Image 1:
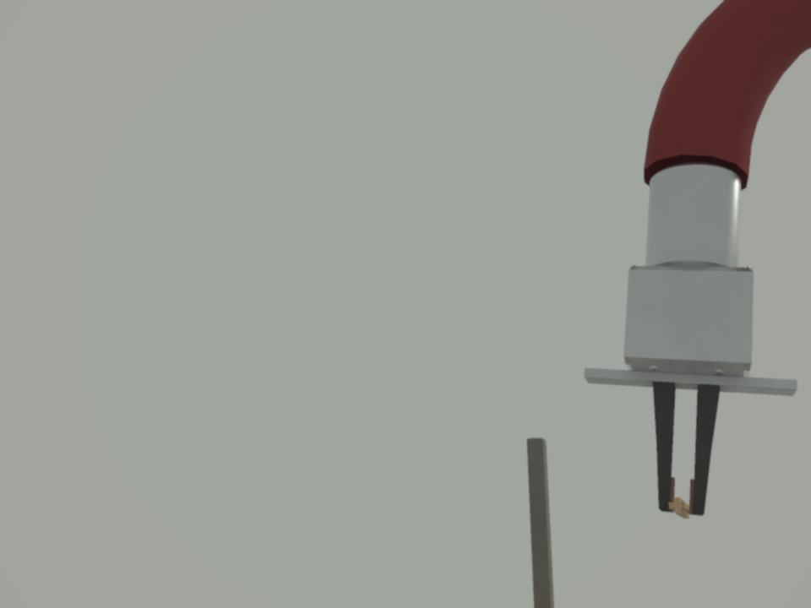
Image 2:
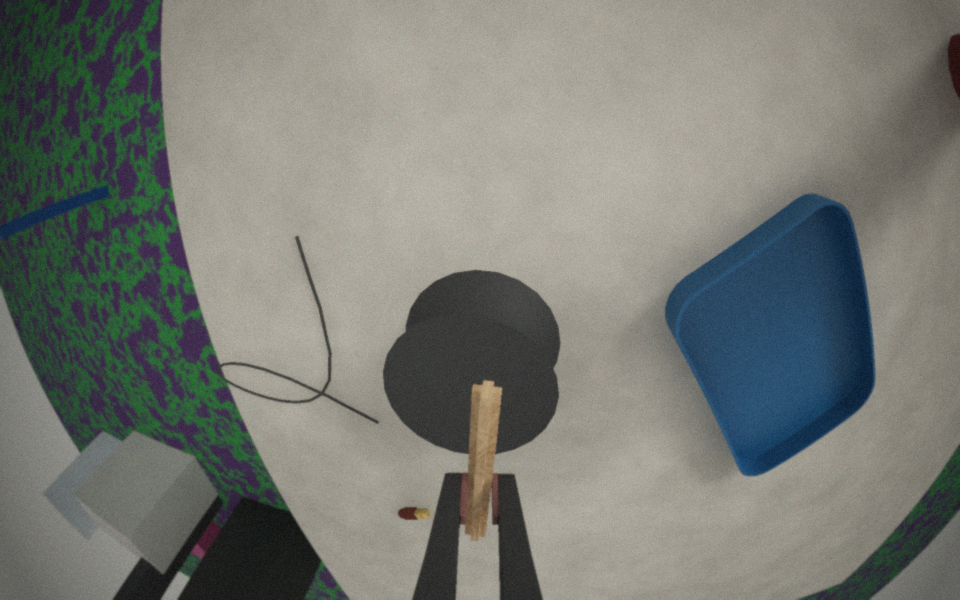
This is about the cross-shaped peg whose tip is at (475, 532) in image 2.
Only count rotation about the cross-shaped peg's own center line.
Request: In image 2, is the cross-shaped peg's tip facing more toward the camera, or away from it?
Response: Away
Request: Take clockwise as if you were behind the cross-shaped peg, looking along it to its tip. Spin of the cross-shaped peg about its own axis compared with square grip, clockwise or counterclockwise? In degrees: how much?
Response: 6.9° clockwise
